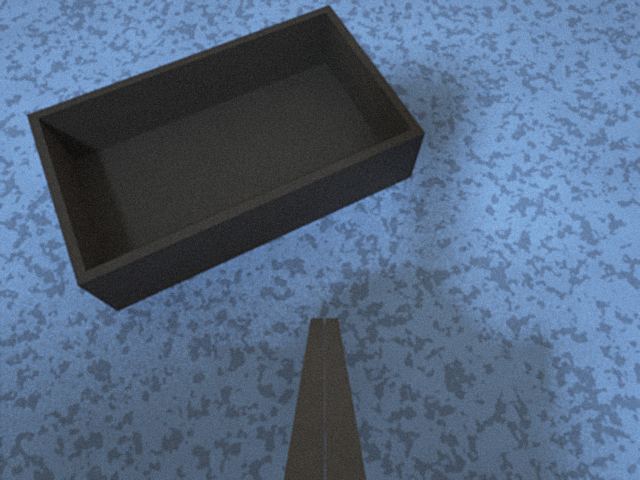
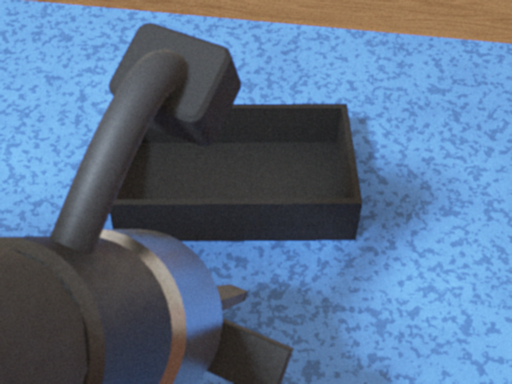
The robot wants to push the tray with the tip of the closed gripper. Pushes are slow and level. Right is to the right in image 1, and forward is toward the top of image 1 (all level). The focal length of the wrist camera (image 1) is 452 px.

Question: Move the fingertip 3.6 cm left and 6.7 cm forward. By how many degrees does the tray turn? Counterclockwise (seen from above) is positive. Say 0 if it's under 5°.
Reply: 0
